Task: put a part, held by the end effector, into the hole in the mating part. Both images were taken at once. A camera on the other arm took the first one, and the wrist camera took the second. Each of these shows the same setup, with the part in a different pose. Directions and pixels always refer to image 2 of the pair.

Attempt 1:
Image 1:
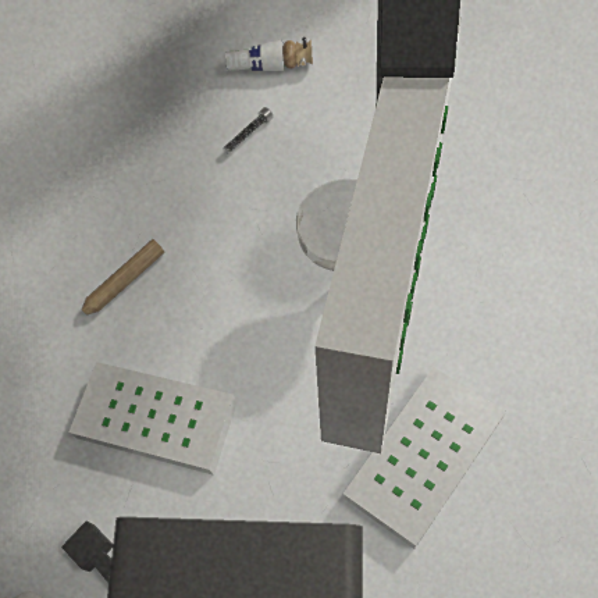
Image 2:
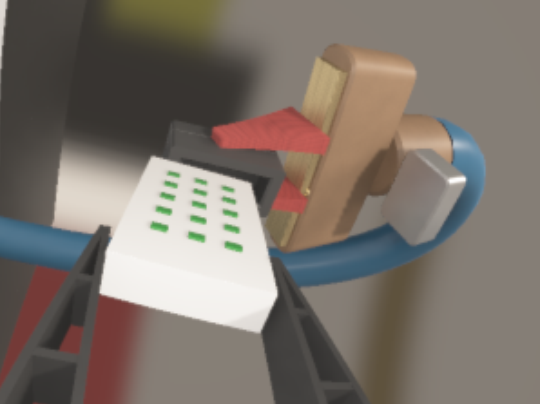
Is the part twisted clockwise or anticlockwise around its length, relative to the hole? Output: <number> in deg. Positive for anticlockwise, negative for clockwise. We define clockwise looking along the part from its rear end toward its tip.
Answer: 0
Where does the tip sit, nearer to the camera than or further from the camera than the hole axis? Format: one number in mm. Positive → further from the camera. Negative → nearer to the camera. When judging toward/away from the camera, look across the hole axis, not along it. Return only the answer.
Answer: -19.8
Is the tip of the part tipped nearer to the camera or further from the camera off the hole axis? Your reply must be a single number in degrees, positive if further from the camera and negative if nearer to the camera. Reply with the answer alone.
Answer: 13

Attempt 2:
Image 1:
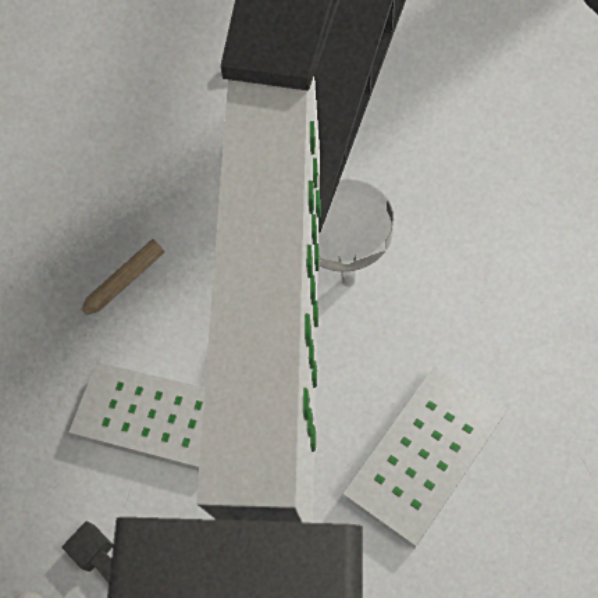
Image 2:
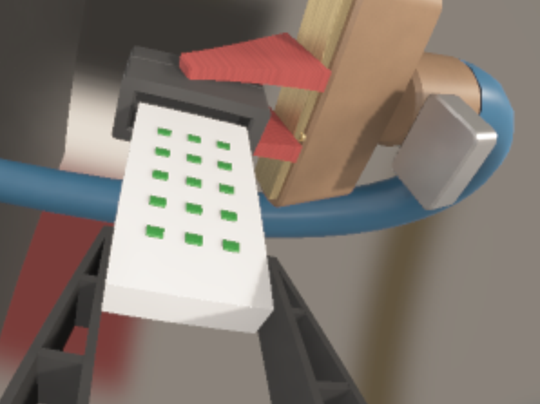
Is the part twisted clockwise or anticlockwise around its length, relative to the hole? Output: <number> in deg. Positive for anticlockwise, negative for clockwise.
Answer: 0
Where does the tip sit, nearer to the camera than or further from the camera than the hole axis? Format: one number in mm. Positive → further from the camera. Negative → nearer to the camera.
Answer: 0.0
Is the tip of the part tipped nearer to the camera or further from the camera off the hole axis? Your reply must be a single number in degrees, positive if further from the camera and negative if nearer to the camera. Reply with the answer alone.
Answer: 0

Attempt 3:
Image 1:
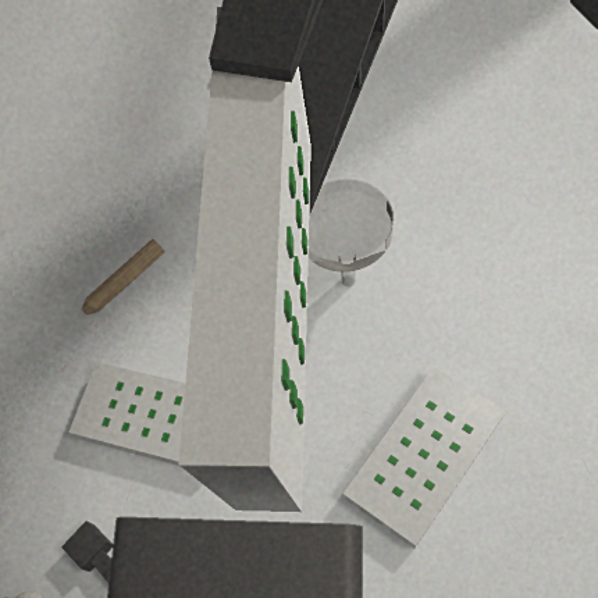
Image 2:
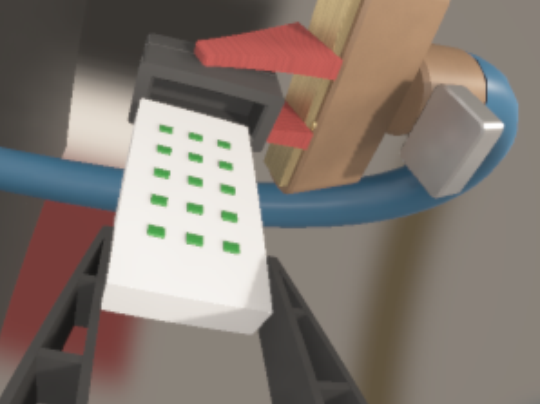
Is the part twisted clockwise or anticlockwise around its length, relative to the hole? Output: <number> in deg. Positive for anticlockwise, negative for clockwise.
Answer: -2
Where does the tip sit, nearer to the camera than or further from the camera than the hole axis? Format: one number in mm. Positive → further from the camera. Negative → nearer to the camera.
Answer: 1.7
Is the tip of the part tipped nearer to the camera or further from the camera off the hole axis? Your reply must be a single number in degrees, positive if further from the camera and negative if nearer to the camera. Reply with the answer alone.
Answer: 0

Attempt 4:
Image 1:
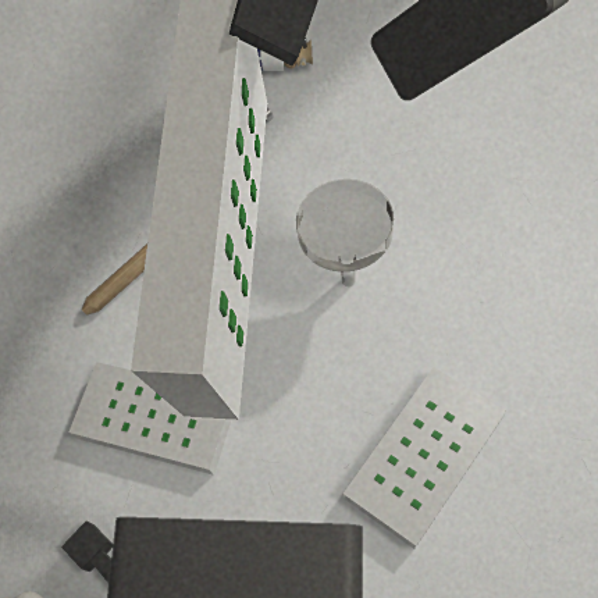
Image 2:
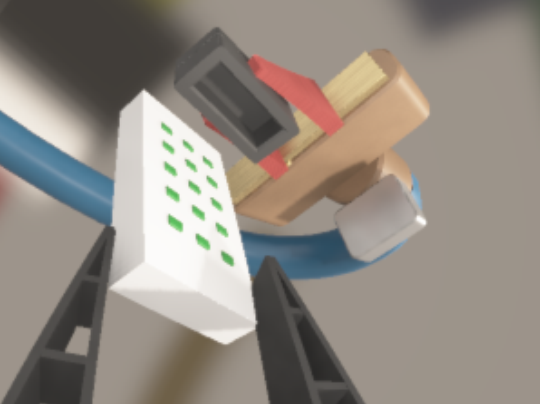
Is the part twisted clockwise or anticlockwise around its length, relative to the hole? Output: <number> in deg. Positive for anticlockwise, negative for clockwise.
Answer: 0
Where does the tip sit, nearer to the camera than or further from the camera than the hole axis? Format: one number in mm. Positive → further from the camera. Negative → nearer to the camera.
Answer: -7.8
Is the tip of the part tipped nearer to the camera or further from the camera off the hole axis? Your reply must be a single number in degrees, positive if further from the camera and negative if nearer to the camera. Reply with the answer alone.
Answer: -2
